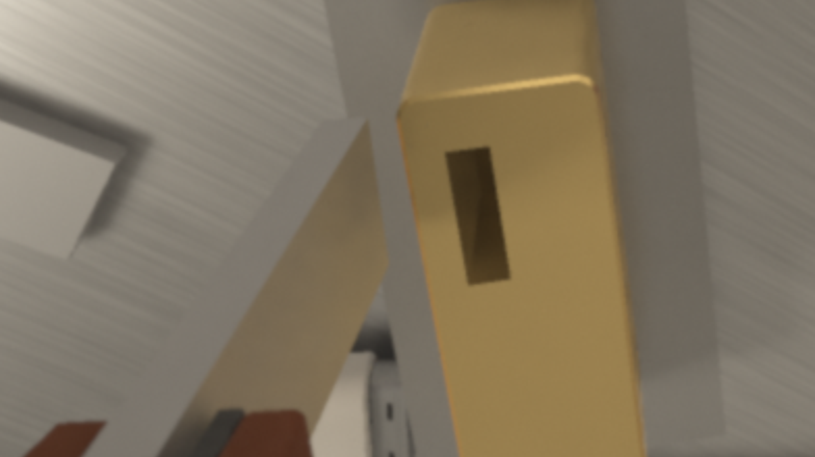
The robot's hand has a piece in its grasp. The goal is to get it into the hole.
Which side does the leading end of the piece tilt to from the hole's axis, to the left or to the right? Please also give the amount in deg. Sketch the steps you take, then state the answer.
Leading end at (356, 192)
30 mm back along its center line: (266, 353)
If it were straight, that would be at (297, 366)
The difference has a component of 33.5 px to the left
At about 11.39 px/mm, that's 33.5 / 11.39 = 2.9 mm
Its tail end leans asin(2.9 / 30) = 6° that way, so its leading end points to the right
Answer: right, 6°
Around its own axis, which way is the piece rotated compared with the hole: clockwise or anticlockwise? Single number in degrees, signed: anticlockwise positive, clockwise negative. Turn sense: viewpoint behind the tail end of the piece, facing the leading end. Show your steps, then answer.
Across its leading end, its midline runs from (334, 194) to (379, 191)
Matched to the hole, that would run from (334, 195) to (379, 190)
So it's rolled about 2° clockwise
Answer: -2
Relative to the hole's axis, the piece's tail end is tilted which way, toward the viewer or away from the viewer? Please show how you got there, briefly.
If it were straight, the piece would be seen about 33° from end-on
It's seen about 32° from end-on
Its tail end leans 33 - 32 = 1° toward the viewer, so its leading end points away from the viewer
Answer: toward
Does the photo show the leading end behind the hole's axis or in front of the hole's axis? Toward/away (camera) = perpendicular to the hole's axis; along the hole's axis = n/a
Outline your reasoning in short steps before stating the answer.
Leading end at (356, 192), hole at (478, 217)
Gap along the axis ≈ 5.0 mm
Pushed straight in, it lands at (364, 170)
Its miss has a component of 28.2 px toward the viewer
Scale that way ≈ 7.11 px/mm
Offset = 28.2 / 7.11 = 4.0 mm
Answer: in front
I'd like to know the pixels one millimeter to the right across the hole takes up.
8.0
